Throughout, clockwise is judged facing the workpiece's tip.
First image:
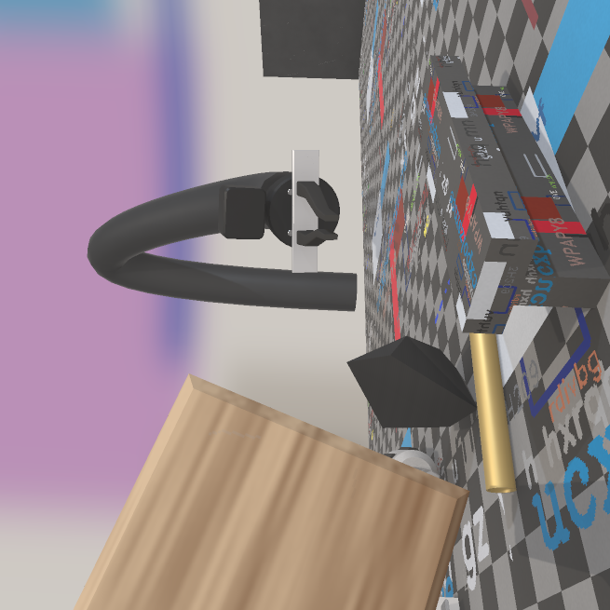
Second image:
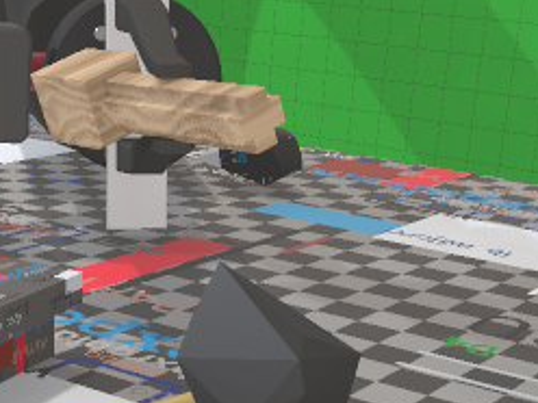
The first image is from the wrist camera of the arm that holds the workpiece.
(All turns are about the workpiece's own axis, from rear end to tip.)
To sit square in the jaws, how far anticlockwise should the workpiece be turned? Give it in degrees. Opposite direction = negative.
-20
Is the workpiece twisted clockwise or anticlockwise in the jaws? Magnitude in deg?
Anticlockwise, 20°
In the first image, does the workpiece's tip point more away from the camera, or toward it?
Away
